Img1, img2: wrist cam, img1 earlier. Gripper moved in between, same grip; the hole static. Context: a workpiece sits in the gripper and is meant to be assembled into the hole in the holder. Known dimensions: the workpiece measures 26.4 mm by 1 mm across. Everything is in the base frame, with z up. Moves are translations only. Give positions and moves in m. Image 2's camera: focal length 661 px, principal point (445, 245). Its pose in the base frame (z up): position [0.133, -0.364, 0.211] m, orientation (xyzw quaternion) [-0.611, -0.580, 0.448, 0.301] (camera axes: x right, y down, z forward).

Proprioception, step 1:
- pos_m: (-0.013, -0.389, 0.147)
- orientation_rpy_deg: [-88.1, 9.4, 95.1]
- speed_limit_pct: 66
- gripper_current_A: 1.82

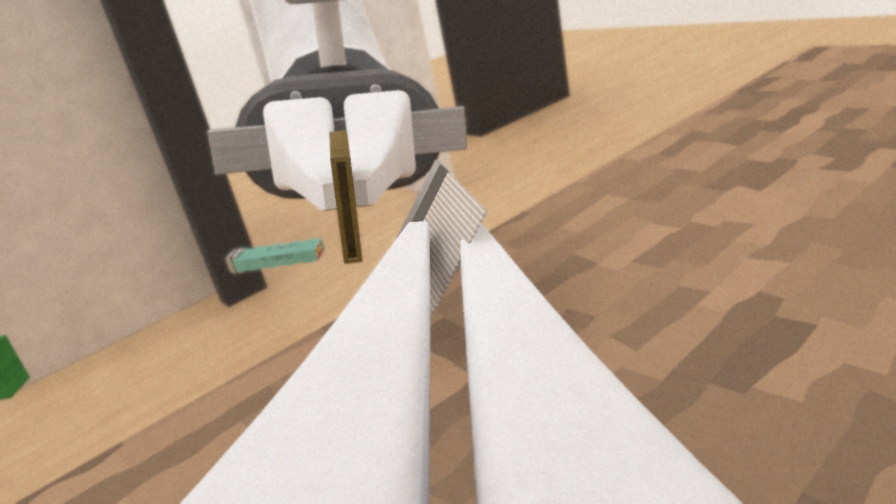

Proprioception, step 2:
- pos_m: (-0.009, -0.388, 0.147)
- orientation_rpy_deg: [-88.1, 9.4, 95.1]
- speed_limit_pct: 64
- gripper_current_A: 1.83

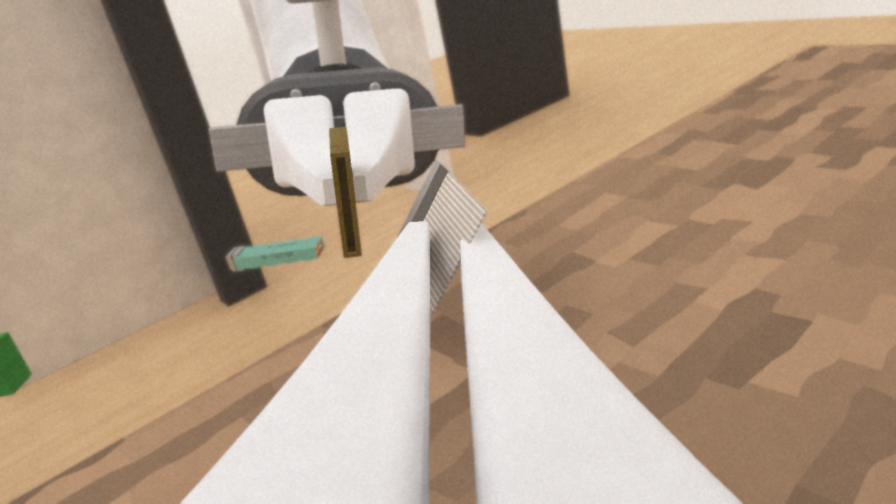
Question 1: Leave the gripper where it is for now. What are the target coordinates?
(-0.009, -0.388, 0.147)
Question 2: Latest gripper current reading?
1.83 A
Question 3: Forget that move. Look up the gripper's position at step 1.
(-0.013, -0.389, 0.147)
